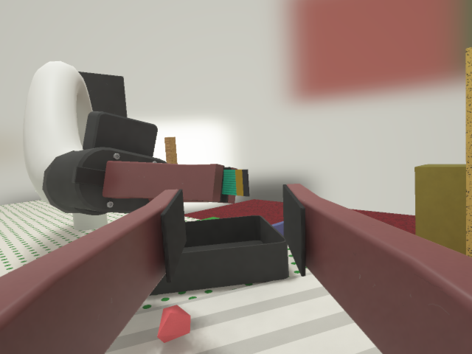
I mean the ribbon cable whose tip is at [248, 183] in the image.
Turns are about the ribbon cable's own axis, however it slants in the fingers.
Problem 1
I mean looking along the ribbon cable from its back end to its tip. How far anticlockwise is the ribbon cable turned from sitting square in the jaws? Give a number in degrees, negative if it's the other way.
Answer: -13
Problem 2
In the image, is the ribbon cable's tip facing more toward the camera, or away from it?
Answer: toward
